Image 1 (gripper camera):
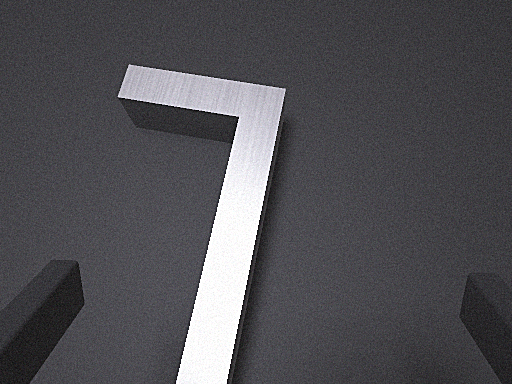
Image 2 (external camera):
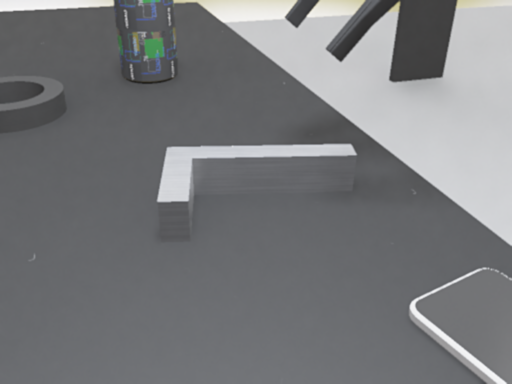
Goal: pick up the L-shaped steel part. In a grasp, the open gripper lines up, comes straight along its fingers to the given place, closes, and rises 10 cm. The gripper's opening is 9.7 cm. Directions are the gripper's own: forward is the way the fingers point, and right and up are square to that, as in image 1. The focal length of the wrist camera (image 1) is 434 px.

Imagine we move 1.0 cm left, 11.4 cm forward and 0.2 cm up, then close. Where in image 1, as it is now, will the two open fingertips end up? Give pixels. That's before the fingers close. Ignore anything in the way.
(156, 155) and (349, 159)

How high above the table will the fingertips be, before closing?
3.3 cm

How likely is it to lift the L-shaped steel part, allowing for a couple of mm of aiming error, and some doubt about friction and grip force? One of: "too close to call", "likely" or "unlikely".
too close to call

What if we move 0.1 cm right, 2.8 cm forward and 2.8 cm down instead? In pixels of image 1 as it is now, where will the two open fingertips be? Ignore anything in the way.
(130, 310) and (417, 320)

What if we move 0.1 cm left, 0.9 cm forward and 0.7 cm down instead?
(97, 285) and (442, 296)
